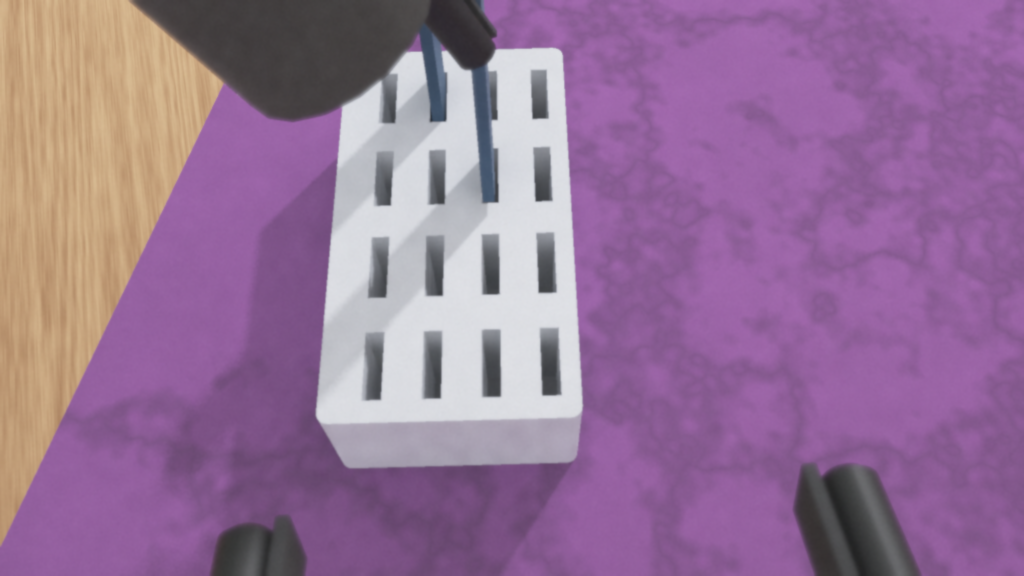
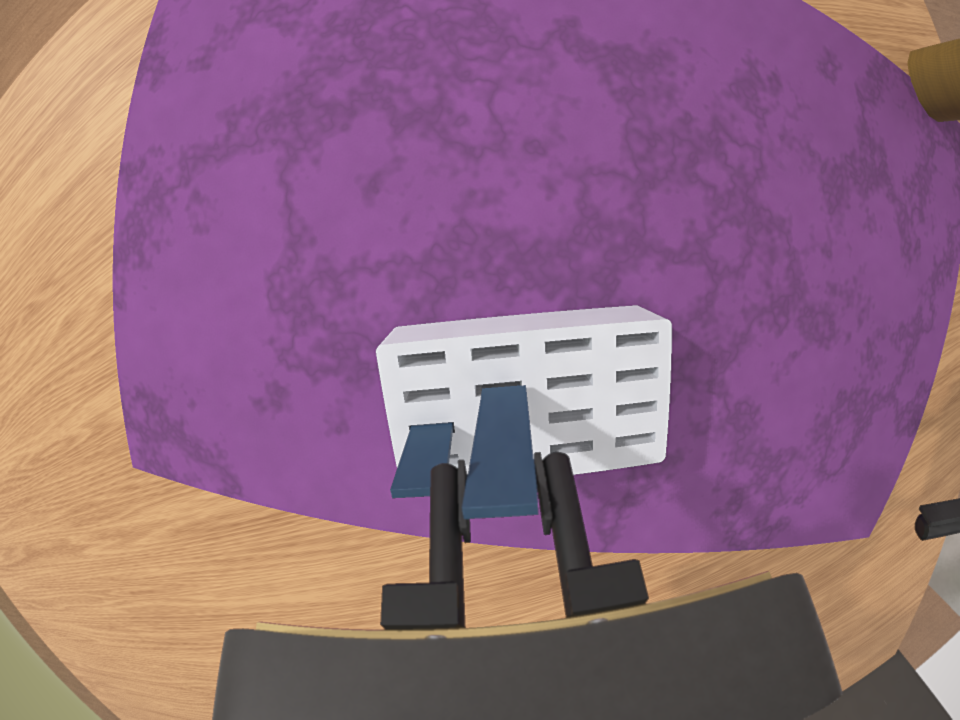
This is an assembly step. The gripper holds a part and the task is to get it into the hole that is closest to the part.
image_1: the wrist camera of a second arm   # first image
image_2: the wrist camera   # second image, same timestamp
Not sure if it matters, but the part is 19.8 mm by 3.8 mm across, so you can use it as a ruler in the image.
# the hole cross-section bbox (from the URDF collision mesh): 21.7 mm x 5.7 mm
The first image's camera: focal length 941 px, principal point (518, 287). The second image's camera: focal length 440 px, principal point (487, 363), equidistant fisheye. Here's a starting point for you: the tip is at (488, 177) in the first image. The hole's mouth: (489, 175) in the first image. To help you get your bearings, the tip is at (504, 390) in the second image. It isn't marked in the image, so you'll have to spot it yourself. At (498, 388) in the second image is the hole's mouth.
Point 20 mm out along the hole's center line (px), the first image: (486, 137)
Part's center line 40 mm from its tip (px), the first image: (481, 89)
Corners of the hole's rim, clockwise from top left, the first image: (480, 148), (498, 147), (499, 202), (481, 203)
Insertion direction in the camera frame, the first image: [0.02, 0.48, 0.88]
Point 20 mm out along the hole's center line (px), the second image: (500, 404)
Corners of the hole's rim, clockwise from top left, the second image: (474, 385), (521, 380), (522, 392), (475, 396)
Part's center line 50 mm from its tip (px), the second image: (502, 440)
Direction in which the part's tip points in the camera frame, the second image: [0.05, -0.29, 0.96]
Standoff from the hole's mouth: 0.0021 m
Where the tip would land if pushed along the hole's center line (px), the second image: (504, 389)
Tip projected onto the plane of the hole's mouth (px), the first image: (488, 181)

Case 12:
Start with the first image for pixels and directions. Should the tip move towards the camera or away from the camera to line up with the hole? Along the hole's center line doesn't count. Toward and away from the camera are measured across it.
Away

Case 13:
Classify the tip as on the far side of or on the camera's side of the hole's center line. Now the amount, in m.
Camera's side, 0.0025 m

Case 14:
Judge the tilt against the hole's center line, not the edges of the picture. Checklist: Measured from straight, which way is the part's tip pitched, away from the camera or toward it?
The tip is pitched 4° toward the camera.

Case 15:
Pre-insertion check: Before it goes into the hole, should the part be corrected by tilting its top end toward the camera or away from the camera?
Its top end should be tilted 4° toward the camera.

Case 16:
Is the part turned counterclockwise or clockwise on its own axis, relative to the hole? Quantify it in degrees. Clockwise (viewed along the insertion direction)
0°

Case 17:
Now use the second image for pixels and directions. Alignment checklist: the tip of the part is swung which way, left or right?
right

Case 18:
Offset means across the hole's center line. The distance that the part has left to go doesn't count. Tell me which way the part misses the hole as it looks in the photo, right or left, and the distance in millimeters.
Right, 2.5 millimeters

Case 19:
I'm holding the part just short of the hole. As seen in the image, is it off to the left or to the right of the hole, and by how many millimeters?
To the right, 2.5 mm

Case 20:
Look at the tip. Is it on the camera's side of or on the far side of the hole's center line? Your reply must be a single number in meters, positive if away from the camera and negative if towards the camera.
0.0005
